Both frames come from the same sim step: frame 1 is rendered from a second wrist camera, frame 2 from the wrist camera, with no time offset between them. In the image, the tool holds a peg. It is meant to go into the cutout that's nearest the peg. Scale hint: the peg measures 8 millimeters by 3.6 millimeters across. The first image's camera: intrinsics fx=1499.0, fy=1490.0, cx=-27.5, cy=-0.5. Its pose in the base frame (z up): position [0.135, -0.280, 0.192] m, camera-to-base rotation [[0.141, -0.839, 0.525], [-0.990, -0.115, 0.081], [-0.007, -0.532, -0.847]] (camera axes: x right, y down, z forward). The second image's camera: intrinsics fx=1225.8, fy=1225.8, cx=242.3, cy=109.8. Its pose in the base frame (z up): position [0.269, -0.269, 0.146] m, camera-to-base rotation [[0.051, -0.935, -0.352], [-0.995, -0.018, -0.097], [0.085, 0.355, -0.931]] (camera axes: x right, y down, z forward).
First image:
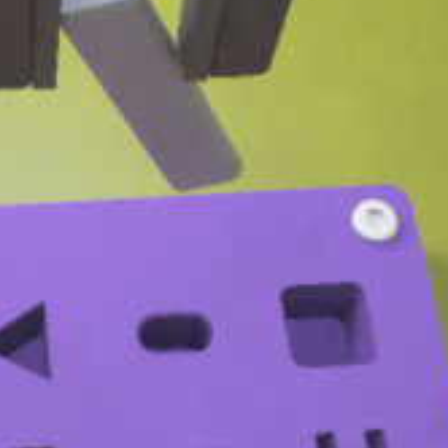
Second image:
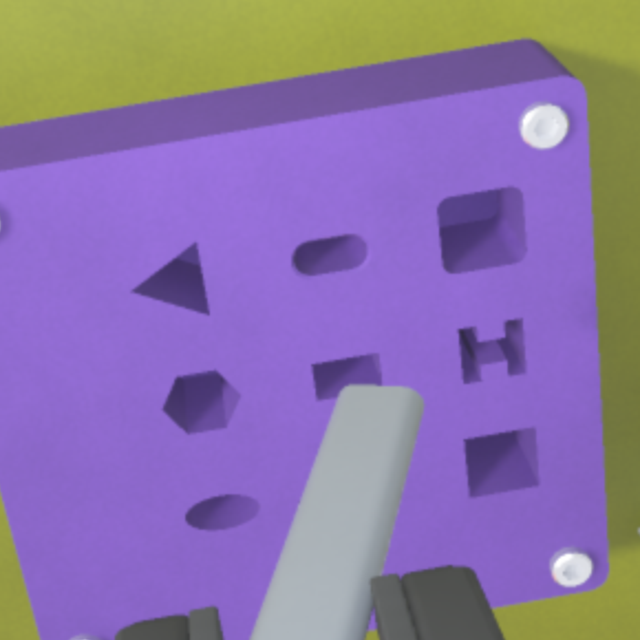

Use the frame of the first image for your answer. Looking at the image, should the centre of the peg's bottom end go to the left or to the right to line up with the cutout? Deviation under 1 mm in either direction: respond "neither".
right
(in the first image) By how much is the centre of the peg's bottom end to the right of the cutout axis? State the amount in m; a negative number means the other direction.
-0.0020
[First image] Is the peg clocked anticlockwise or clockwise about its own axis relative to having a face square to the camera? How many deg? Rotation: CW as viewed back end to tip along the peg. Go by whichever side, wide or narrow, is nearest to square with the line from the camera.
21.0° clockwise
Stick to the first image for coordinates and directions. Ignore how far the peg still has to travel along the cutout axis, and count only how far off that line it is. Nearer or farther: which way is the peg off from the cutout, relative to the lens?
Farther
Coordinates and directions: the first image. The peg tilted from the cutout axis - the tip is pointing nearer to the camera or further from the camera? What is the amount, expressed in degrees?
8.0° further
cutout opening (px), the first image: [176, 333]
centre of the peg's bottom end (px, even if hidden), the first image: [206, 173]
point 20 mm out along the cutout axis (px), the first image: [195, 271]
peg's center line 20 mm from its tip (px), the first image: [152, 88]
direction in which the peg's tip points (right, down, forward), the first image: [0.37, 0.49, 0.79]
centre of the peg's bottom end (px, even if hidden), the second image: [382, 398]
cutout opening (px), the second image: [331, 256]
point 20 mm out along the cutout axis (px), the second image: [359, 344]
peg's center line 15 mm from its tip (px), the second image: [348, 506]
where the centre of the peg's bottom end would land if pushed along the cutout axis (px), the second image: [324, 225]
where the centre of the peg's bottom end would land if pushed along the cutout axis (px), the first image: [169, 299]
